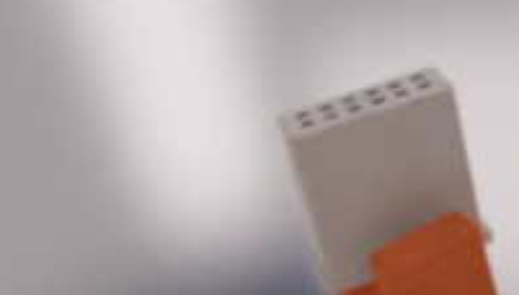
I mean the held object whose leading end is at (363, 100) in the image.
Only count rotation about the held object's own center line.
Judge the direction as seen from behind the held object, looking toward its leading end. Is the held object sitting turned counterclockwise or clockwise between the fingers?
Counterclockwise

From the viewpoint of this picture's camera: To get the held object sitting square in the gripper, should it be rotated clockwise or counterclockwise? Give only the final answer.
Counterclockwise

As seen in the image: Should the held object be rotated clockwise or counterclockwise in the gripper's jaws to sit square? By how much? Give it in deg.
14° counterclockwise

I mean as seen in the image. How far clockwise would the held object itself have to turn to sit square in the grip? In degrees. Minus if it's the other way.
-14

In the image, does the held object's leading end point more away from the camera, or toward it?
Toward
